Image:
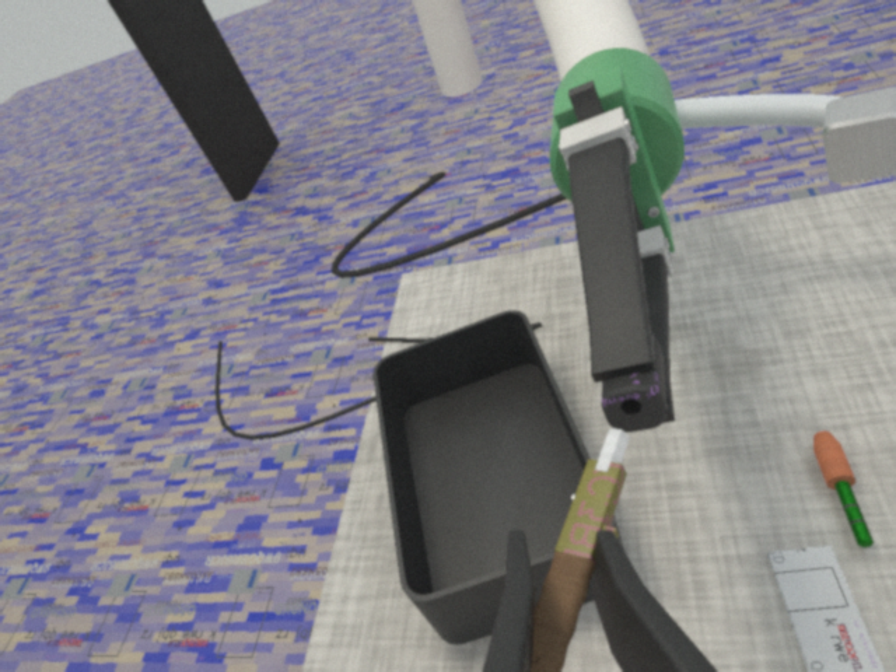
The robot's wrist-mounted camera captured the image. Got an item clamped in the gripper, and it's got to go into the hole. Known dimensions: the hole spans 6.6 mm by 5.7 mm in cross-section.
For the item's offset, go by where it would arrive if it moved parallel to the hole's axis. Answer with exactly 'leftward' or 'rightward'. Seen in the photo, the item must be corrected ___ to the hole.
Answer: rightward
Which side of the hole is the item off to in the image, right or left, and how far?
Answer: Left, 3.3 mm
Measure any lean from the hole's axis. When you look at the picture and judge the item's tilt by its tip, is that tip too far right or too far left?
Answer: The tip is too far right.
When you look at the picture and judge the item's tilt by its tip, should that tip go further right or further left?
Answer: The tip should go further left.
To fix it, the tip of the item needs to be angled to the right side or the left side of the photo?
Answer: It needs to be angled to the left side.
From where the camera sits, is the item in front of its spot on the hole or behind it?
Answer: in front
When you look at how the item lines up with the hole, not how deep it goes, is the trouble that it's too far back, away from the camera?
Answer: No
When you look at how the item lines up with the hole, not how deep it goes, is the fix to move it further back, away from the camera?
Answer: Yes
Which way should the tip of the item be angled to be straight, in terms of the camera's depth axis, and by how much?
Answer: Away from the camera, 15.9°
